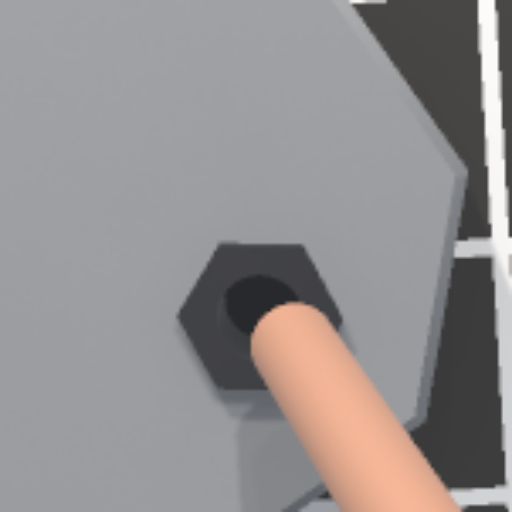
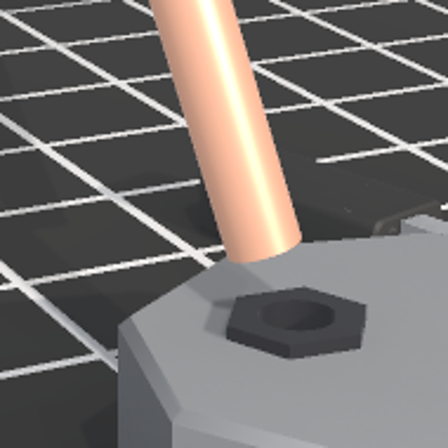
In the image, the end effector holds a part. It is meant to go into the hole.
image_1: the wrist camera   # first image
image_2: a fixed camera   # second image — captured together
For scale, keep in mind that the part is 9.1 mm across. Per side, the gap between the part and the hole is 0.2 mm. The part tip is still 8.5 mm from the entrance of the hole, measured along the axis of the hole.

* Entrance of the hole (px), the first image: (259, 318)
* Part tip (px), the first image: (292, 344)
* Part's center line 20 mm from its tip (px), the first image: (336, 412)
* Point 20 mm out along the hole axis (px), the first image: (252, 345)
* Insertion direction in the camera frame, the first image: [0.00, -0.25, 0.97]
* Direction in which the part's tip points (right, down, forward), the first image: [-0.23, -0.43, 0.87]
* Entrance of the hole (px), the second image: (297, 315)
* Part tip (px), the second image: (264, 247)
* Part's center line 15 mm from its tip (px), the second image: (228, 128)
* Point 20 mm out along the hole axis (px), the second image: (301, 155)
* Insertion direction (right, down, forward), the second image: [0.00, 0.95, 0.33]
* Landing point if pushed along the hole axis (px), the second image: (263, 314)
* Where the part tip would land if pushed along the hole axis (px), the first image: (294, 333)
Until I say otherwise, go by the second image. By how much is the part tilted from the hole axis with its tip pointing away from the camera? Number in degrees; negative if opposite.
-4.4
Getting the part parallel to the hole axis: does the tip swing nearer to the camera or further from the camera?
Further
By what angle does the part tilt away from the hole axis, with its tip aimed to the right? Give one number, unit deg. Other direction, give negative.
17.2
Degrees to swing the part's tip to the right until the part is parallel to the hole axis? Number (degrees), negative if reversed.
-17.2
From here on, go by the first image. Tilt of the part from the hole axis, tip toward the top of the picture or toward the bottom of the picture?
Up
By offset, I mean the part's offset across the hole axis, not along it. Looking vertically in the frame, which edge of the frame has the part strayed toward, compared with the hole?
The bottom edge
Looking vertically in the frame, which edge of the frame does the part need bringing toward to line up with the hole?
The top edge
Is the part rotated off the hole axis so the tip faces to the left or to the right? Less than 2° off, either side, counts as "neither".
Left
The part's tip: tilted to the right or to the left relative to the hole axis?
Left
